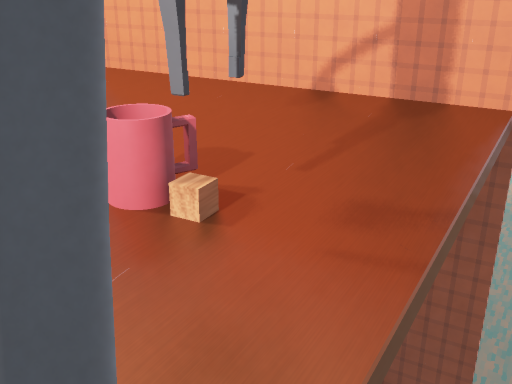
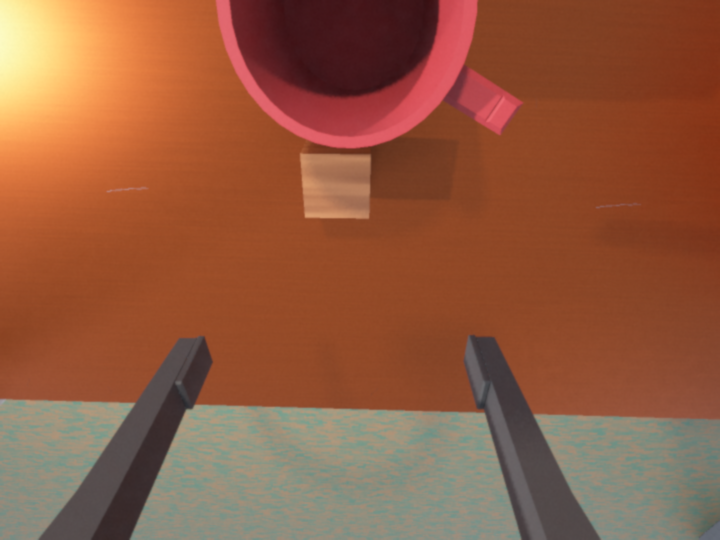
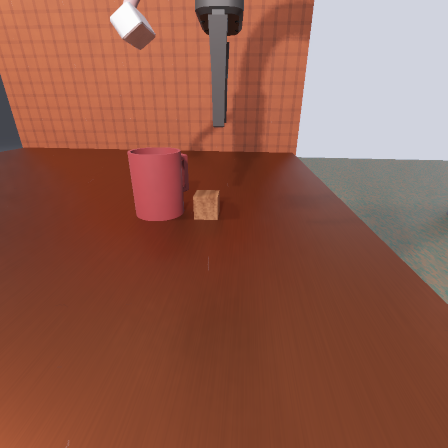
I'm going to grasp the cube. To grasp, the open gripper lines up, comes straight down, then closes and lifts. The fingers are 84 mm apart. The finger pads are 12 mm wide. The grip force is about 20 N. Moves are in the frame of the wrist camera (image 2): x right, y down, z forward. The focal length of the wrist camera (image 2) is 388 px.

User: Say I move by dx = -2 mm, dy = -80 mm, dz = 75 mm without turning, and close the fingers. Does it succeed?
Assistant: Yes

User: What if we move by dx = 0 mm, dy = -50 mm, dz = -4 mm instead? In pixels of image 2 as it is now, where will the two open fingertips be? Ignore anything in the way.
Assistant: (204, 194) and (469, 191)

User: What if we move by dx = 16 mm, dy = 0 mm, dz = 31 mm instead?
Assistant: (276, 333) and (483, 332)

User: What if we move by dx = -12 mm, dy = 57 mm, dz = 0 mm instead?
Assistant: (171, 522) and (427, 523)

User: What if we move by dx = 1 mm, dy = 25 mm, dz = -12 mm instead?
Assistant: (198, 439) and (481, 439)
